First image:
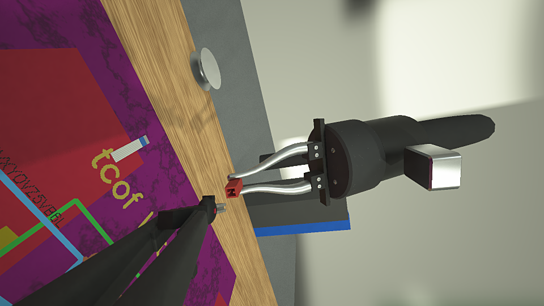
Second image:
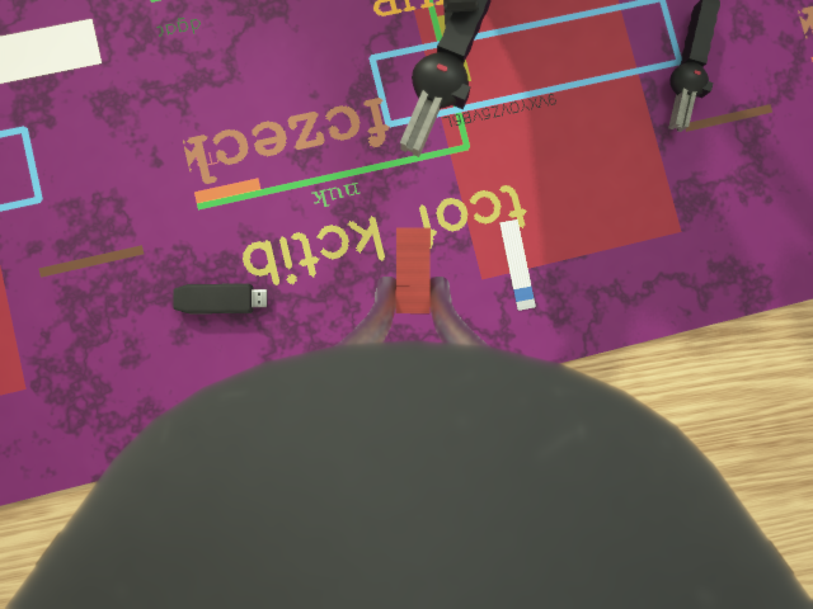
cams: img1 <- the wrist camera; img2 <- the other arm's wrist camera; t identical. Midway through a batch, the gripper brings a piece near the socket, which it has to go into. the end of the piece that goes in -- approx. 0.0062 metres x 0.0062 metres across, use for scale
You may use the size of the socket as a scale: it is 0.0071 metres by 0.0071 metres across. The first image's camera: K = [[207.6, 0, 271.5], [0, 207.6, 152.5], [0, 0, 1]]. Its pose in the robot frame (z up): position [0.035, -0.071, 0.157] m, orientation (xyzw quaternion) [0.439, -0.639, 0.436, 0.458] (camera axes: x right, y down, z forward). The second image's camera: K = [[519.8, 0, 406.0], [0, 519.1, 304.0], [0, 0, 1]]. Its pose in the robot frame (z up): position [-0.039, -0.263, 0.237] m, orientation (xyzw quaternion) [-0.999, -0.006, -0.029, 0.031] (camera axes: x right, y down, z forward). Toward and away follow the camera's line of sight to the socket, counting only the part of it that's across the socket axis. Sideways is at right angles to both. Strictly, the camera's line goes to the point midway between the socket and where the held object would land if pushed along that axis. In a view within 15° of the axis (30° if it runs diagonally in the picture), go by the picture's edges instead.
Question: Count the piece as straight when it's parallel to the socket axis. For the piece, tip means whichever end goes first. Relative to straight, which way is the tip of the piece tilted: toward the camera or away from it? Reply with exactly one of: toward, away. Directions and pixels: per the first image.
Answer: away
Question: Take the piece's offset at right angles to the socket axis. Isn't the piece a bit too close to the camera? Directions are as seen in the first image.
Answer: No
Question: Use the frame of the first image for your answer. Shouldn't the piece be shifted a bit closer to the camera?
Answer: Yes
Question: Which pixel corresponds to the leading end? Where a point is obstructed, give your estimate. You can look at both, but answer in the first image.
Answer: (222, 207)
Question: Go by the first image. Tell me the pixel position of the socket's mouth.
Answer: (231, 192)
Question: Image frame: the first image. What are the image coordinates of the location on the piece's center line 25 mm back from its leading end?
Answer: (206, 211)
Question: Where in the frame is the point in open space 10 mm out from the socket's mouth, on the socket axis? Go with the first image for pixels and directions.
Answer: (228, 197)
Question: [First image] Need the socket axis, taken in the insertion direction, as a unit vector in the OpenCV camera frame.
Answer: [0.04, -0.23, 0.97]
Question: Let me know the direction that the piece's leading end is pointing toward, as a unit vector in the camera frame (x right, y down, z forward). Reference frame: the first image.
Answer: [0.19, 0.16, 0.97]
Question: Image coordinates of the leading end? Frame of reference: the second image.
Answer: (409, 150)
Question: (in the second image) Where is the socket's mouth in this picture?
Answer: (413, 229)
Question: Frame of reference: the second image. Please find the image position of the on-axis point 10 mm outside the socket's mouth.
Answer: (413, 196)
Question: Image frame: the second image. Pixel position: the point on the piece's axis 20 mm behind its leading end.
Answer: (435, 91)
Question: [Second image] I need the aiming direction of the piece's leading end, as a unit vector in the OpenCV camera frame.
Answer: [-0.39, 0.92, -0.05]
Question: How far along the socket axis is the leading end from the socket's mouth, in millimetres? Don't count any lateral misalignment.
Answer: 24.0 mm
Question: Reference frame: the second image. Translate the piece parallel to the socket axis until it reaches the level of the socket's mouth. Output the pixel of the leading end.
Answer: (409, 229)
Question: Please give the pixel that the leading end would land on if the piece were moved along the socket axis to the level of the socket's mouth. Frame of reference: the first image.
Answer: (230, 194)
